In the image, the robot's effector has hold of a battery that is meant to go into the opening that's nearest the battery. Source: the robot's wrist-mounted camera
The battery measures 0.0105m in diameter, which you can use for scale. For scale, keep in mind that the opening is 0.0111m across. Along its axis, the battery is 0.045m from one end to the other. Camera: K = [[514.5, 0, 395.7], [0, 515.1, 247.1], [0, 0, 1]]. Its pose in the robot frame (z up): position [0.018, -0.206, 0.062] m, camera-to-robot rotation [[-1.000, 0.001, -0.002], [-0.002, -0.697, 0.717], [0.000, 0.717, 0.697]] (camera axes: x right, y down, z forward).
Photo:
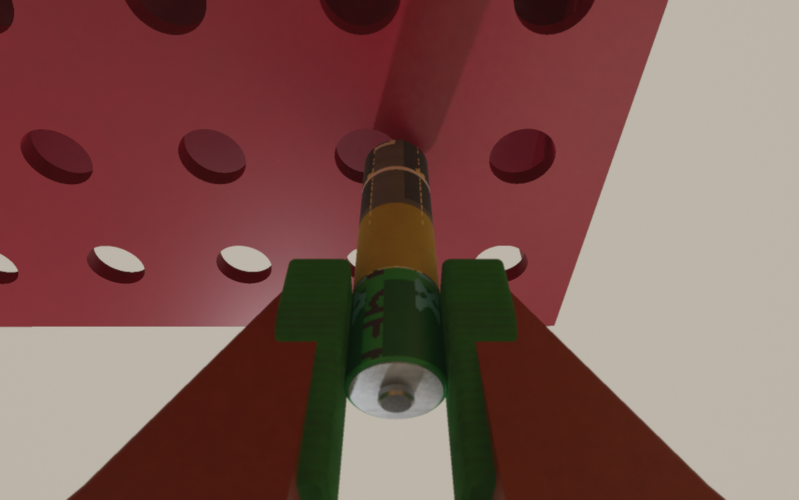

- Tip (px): (396, 167)
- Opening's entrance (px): (367, 157)
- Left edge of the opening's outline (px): (334, 156)
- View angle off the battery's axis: 30 degrees
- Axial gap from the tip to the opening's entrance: 2 mm
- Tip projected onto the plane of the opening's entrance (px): (396, 160)
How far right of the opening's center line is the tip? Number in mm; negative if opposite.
5
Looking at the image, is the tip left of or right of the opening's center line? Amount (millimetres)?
Right, 5 mm
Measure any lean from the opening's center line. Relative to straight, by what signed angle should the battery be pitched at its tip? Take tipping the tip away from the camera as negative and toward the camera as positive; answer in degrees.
+5°
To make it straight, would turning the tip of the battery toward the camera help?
Yes
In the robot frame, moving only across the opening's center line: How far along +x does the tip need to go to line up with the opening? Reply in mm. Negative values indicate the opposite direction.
5
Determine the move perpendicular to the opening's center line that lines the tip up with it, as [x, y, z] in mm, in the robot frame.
[4.8, 0.0, -0.6]
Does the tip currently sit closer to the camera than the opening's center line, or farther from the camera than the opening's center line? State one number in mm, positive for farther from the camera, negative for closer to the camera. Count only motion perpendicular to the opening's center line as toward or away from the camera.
0
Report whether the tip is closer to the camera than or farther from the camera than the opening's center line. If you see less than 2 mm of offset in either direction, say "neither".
neither
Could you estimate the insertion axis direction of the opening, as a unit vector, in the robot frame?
[0.00, 1.00, 0.00]
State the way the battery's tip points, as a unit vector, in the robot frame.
[0.00, 1.00, 0.09]
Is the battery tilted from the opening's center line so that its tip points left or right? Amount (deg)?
0 degrees
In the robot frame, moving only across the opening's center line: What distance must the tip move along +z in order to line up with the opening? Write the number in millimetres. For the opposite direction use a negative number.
-1
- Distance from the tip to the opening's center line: 5 mm
